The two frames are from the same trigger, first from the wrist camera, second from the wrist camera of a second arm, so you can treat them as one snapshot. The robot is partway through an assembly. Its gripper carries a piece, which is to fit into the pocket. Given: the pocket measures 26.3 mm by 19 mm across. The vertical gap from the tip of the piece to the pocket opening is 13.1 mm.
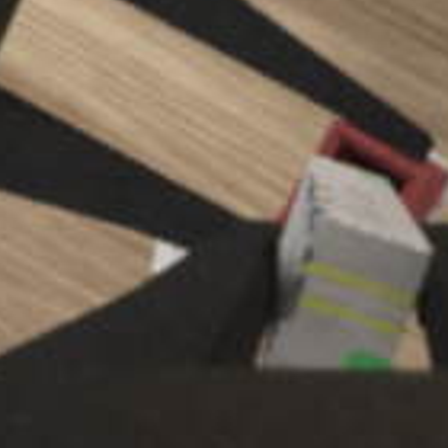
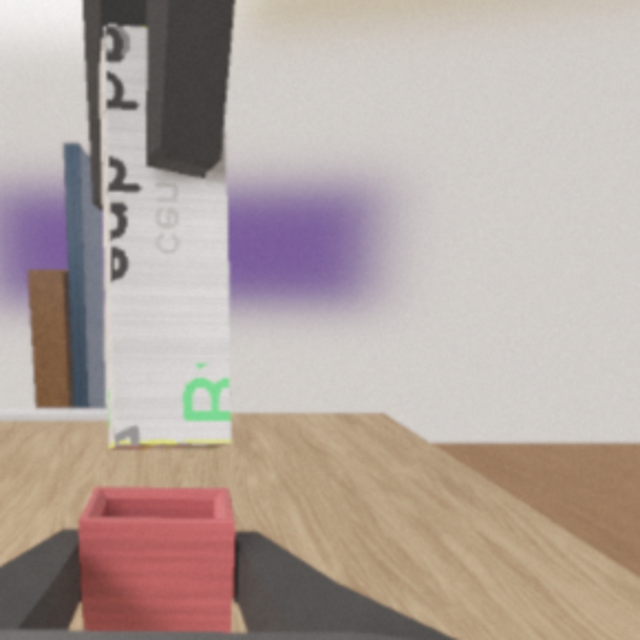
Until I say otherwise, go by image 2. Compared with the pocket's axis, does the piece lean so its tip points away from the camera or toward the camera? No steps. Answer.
toward
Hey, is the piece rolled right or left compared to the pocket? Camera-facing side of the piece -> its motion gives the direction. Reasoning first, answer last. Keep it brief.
Across its tip, its midline runs from (112, 447) to (221, 446)
Matched to the pocket, that would run from (112, 448) to (223, 445)
So it's rolled about 11° right
So: right
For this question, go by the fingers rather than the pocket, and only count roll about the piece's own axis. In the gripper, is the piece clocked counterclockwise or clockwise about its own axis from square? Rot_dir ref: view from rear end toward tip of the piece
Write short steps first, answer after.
Across its tip, its midline runs from (112, 447) to (221, 446)
Square in the fingers, that would run from (116, 446) to (215, 447)
So it's rolled about 19° clockwise
So: clockwise
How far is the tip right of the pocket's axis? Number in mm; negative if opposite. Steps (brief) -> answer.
Tip at (167, 447), pocket at (159, 502)
Gap along the axis ≈ 13.1 mm
Pushed straight in, it lands at (167, 501)
Its miss has a component of 8.2 px right
Scale that way ≈ 4.27 px/mm
Offset = 8.2 / 4.27 = 1.9 mm
So: 1.9
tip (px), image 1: (330, 218)
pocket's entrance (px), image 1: (345, 208)
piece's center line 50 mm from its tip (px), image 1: (338, 262)
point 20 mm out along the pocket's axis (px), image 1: (325, 211)
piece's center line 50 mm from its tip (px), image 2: (162, 223)
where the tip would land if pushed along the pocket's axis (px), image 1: (343, 216)
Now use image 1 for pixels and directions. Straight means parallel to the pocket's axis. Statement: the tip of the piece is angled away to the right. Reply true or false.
false
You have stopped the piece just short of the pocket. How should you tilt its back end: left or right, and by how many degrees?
Left, 15°
